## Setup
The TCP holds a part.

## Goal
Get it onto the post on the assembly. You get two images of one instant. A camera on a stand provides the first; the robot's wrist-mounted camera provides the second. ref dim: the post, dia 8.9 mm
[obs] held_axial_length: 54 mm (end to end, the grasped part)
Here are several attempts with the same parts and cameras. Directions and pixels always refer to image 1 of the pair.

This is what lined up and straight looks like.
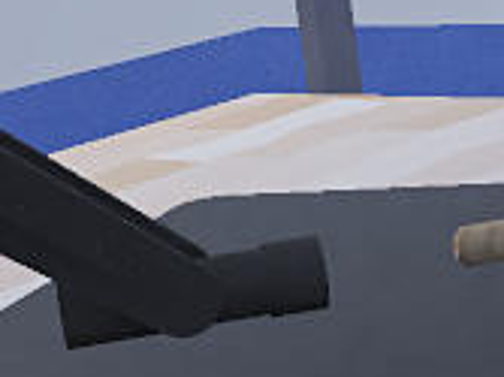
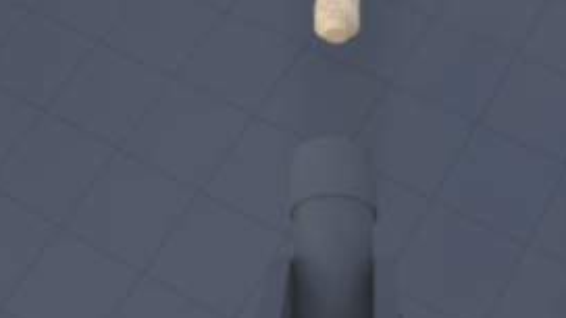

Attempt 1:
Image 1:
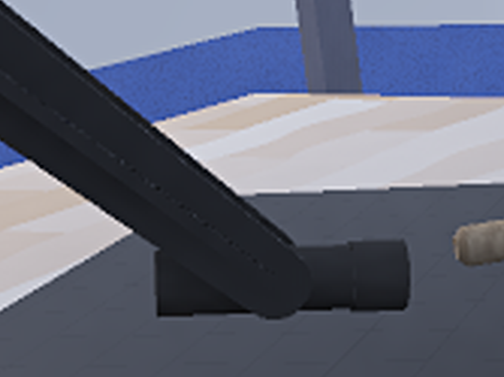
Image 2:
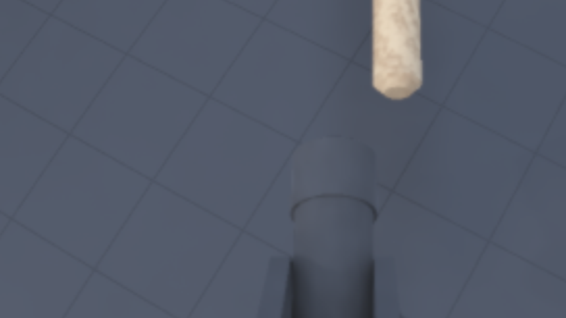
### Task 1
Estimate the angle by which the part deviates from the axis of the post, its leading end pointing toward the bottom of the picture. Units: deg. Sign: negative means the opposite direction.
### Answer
7.5
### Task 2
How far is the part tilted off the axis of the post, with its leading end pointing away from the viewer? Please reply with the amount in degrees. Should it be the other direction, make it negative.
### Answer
2.4
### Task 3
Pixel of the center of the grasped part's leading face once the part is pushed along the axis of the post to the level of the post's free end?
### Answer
(448,266)

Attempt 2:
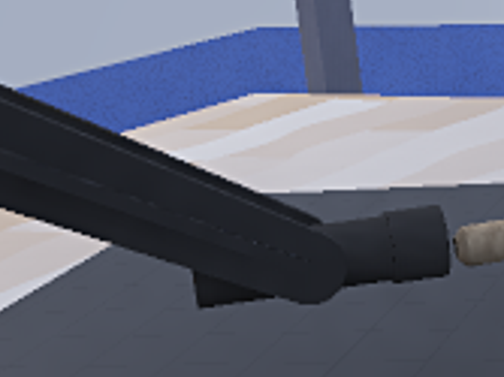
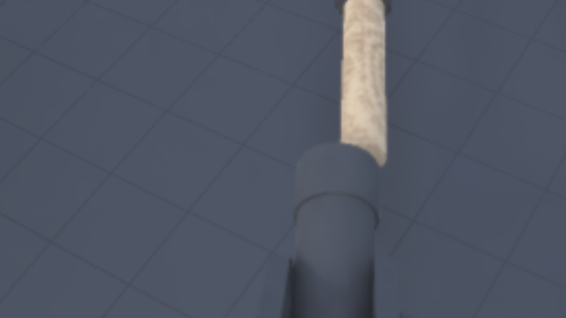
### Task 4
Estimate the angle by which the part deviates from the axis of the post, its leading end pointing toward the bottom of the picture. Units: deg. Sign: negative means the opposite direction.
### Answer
1.5
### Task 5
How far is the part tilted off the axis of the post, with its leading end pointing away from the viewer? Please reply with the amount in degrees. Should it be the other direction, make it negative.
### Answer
-0.4
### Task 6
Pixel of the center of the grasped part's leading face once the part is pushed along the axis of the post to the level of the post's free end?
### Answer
(450,238)
